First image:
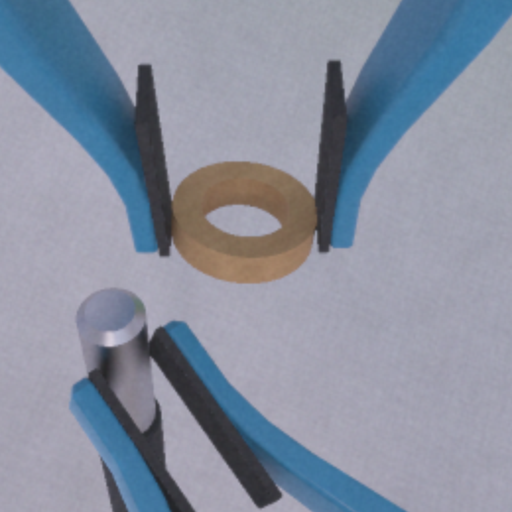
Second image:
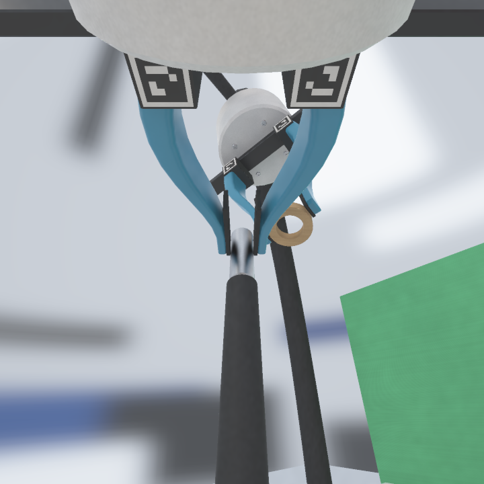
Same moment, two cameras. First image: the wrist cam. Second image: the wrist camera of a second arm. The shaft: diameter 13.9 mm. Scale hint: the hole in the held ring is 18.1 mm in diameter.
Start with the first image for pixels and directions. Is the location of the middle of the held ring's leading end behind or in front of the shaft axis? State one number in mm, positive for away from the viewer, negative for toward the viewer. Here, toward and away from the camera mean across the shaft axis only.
15.4
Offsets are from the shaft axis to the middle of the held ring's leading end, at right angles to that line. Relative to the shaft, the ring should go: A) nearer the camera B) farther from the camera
A
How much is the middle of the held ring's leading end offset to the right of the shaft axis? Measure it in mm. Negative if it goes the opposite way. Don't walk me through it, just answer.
27.5
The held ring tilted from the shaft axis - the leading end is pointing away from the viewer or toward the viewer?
toward
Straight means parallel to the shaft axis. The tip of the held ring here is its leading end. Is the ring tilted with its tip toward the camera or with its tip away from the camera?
It's tilted 8° with its tip toward the camera.
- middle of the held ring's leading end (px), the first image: [242, 233]
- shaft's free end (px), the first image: [110, 310]
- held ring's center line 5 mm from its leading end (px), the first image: [244, 215]
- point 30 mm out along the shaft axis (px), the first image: [94, 213]
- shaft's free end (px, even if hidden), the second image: [241, 234]
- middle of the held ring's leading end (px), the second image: [289, 227]
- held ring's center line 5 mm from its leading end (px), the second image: [289, 224]
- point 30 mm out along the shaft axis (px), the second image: [241, 210]
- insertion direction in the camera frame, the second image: [0.00, 0.61, -0.79]
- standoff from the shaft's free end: 3.5 mm
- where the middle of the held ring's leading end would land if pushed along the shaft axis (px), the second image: [290, 230]
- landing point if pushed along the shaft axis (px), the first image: [241, 243]
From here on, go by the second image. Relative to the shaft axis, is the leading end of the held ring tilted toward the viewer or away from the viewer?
toward
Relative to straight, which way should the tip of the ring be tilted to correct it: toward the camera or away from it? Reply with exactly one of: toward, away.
away
